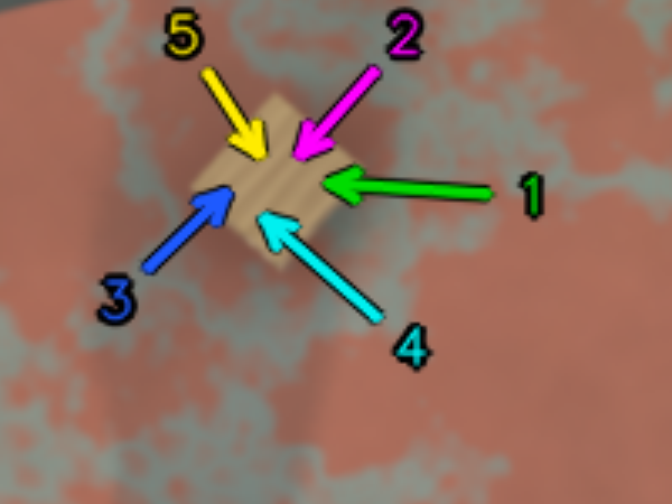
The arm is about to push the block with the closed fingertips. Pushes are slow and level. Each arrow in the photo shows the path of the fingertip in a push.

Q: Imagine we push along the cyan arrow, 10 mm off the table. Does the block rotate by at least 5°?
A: Yes
